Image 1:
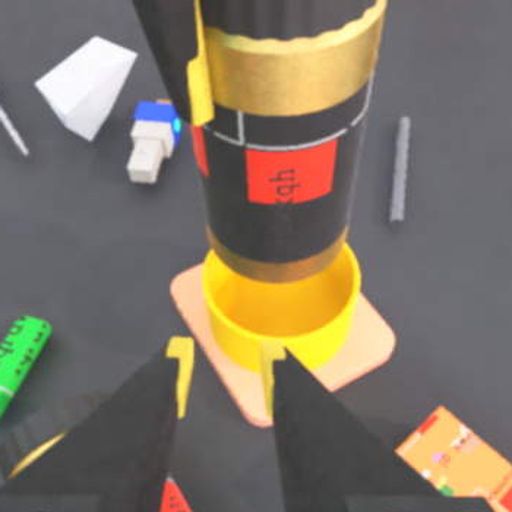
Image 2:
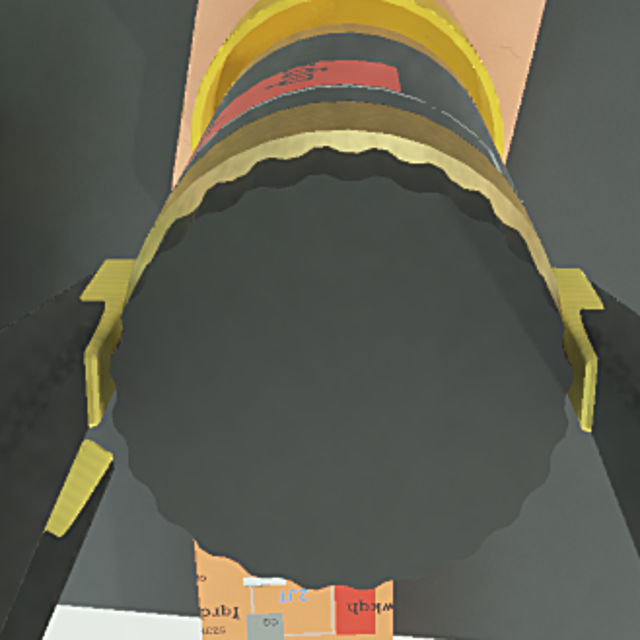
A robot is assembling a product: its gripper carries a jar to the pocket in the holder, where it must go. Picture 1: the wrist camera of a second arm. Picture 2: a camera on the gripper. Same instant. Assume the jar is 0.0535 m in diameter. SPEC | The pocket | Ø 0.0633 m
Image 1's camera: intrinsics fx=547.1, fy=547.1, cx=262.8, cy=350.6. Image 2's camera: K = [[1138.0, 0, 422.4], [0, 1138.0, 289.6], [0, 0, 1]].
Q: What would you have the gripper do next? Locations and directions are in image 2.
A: It's lined up and straight, so slide it straight in.
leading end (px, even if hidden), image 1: (277,231)
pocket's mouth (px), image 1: (280,274)
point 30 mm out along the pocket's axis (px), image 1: (282,225)
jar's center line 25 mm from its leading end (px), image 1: (277,182)
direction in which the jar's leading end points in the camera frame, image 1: [0.02, 0.49, 0.87]
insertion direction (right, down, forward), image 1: [0.01, 0.49, 0.87]
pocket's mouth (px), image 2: (348,146)
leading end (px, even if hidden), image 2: (349,161)
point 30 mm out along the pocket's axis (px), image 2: (348,185)
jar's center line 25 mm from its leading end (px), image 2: (348,198)
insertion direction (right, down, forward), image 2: [-0.06, -0.36, 0.93]
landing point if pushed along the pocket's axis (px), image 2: (350,132)
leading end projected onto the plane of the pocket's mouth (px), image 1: (276,269)
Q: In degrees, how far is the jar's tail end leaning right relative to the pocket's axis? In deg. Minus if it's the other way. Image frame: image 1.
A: 0
